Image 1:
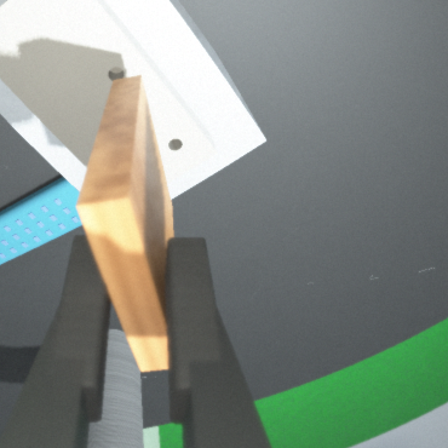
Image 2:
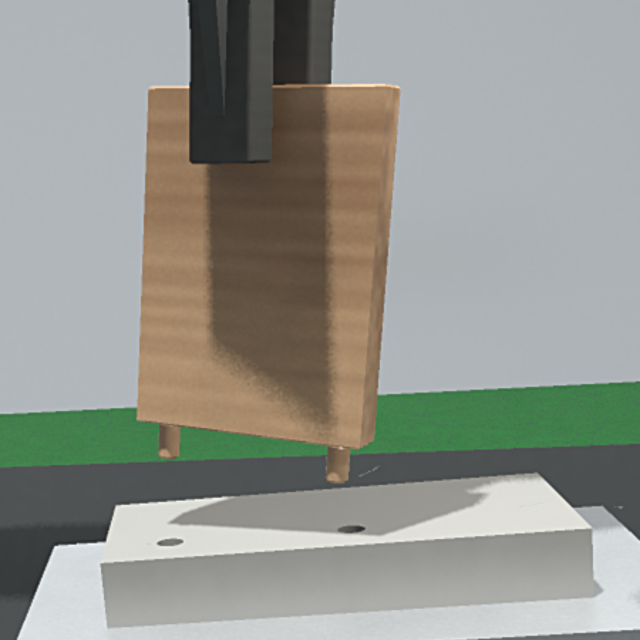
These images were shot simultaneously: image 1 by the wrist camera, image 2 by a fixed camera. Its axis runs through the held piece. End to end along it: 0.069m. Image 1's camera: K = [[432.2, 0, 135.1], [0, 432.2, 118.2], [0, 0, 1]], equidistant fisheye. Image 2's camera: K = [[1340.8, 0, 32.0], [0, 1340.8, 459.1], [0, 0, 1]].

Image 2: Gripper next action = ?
Tilt the held piece's rear end 8° left, pivoting on its tip. Twist it 24° counterclockwise, as seen from its rear end. Move the held piece 1 mm right and 2 mm towards the camera. Then guide it straight in.
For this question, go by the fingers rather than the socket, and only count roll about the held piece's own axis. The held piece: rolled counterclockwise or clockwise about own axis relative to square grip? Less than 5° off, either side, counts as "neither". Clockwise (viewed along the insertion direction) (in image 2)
counterclockwise
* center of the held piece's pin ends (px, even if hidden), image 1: (145, 135)
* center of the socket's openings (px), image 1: (147, 111)
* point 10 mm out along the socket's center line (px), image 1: (149, 126)
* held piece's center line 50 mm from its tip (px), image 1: (139, 237)
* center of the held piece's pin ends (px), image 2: (249, 469)
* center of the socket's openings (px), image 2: (259, 535)
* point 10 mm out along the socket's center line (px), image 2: (255, 484)
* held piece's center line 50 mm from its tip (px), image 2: (264, 196)
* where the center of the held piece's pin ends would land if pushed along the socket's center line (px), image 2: (254, 532)
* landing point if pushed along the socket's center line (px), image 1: (143, 116)
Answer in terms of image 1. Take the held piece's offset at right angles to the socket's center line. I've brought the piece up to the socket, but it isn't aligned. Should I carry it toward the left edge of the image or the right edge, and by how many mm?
The right edge, 2 mm
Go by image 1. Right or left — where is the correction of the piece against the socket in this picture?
Right
